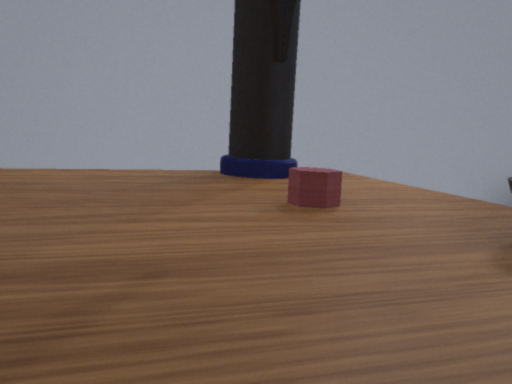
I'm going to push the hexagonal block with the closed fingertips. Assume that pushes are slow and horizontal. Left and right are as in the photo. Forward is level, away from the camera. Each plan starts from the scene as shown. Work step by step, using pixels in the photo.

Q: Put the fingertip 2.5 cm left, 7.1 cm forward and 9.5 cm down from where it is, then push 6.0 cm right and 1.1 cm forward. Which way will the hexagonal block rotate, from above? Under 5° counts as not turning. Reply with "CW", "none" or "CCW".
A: Center of mass: (314, 187)
Path: (238, 188) to (311, 190)
Looking along the push, its line passes 1.8 cm left of the center of mass.
Pushing on the left turns it clockwise.
Answer: CW

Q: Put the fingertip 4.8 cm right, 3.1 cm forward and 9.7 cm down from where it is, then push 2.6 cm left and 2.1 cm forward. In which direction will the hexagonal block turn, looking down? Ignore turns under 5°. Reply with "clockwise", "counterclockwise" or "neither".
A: Center of mass: (314, 187)
Path: (335, 202) to (298, 197)
Looking along the push, its line passes 1.7 cm left of the center of mass.
Pushing on the left turns it clockwise.
Answer: clockwise
